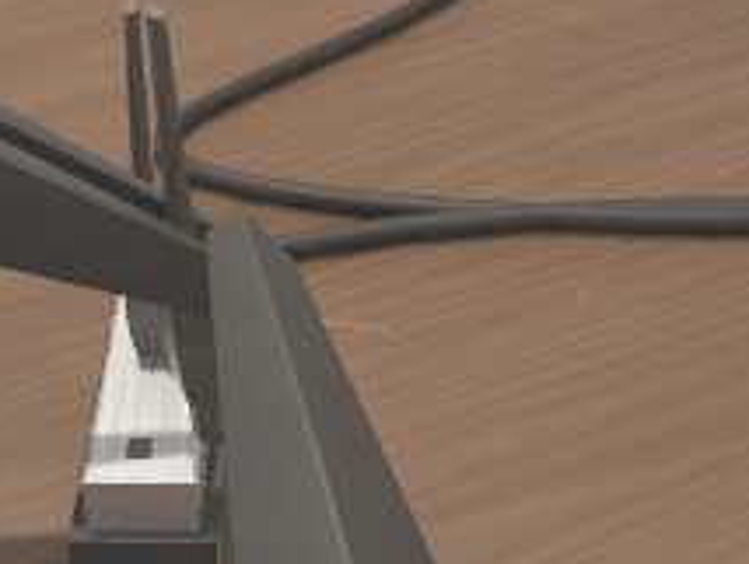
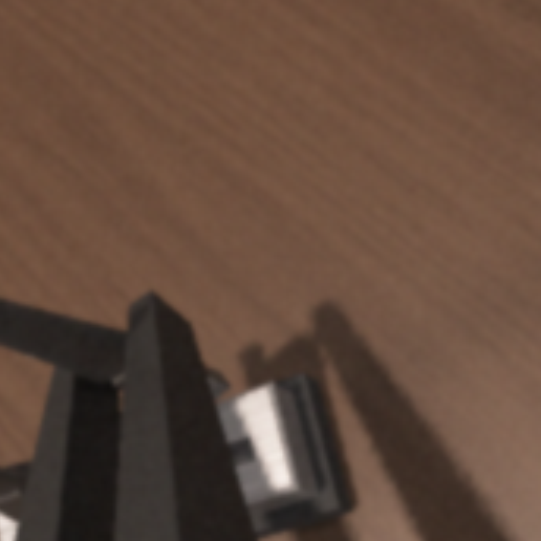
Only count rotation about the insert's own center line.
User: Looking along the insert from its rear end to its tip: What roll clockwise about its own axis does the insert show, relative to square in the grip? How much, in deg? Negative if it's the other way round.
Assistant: -10.7
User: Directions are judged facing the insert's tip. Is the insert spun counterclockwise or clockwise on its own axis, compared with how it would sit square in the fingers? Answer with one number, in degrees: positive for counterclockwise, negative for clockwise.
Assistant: -10.7
